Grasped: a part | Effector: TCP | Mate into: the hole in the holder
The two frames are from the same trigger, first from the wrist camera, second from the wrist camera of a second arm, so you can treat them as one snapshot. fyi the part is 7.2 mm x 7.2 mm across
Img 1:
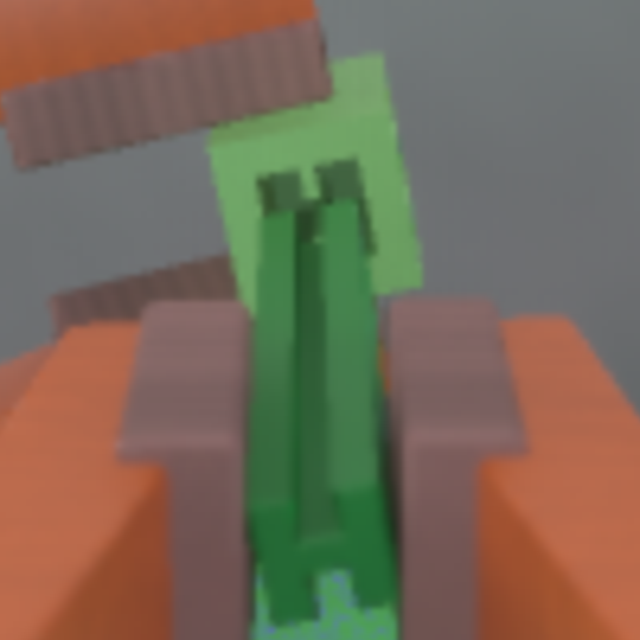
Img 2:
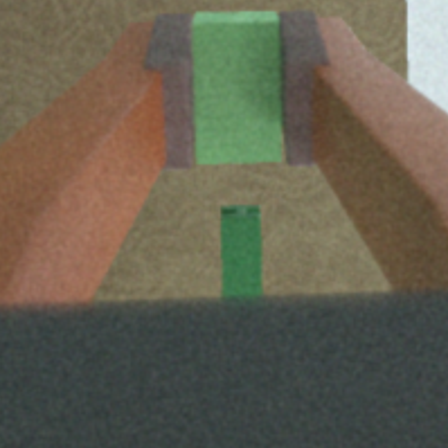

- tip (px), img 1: (317, 253)
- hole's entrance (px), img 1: (317, 216)
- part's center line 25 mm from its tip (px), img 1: (319, 351)
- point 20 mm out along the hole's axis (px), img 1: (317, 286)
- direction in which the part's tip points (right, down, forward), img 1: [-0.02, -0.31, 0.95]
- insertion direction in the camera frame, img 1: [-0.02, -0.31, 0.95]
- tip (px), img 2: (240, 211)
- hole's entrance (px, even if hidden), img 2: (239, 151)
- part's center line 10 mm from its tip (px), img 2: (241, 264)
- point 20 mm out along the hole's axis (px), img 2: (241, 259)
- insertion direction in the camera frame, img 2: [-0.02, -0.99, -0.16]
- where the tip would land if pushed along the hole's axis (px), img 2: (238, 151)
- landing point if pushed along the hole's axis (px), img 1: (317, 217)
